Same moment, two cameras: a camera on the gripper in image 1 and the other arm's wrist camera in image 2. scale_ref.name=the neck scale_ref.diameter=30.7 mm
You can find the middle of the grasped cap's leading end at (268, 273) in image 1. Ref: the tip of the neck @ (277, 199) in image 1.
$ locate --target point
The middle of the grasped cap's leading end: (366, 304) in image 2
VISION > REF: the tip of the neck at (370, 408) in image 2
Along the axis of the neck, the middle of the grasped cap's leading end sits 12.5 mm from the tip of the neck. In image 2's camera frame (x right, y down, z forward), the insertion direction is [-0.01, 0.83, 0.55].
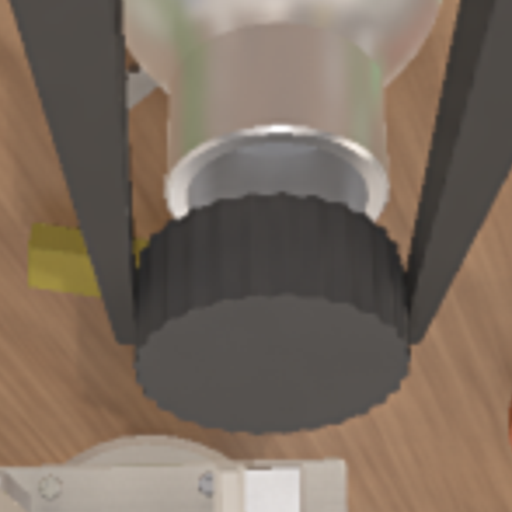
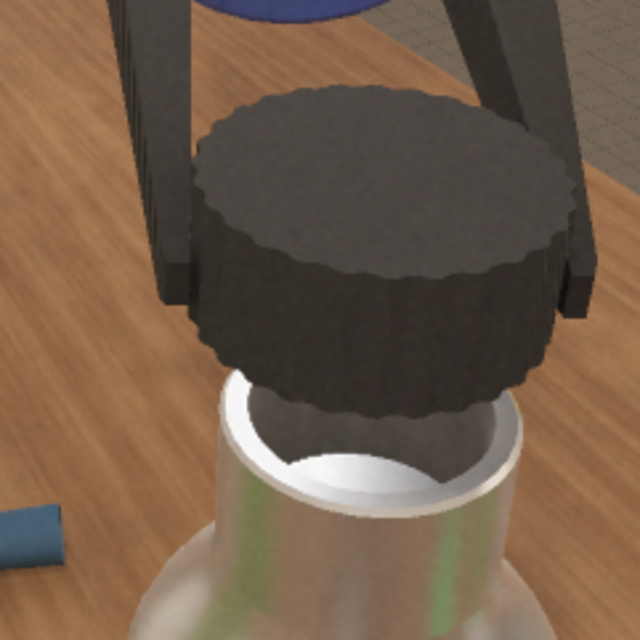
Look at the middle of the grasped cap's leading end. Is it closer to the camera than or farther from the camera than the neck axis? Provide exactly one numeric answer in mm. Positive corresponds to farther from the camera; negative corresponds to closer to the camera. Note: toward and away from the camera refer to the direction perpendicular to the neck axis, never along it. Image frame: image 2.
0.5
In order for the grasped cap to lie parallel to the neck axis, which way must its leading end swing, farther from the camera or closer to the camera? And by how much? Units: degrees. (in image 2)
1 deg farther
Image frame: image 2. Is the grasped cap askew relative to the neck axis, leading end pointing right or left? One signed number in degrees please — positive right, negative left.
-1
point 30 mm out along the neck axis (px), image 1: (279, 391)
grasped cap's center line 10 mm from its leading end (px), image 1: (270, 337)
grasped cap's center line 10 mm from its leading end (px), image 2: (377, 217)
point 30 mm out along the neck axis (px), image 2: (396, 153)
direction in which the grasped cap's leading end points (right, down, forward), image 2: [-0.03, 0.84, 0.53]
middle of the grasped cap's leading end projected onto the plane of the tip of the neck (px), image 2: (357, 404)
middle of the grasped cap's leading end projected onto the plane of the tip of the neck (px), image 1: (267, 196)
